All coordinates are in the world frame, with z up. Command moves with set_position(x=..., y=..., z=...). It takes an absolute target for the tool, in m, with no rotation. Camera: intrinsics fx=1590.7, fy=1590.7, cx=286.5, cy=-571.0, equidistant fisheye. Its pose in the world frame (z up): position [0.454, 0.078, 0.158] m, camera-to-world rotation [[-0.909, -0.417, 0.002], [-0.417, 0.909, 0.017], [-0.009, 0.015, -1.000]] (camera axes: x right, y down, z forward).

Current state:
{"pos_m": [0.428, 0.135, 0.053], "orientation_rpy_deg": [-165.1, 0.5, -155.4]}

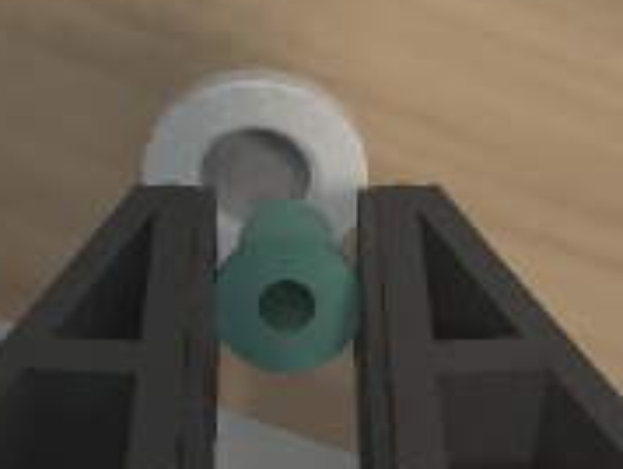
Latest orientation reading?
[-165.1, 0.5, -155.4]
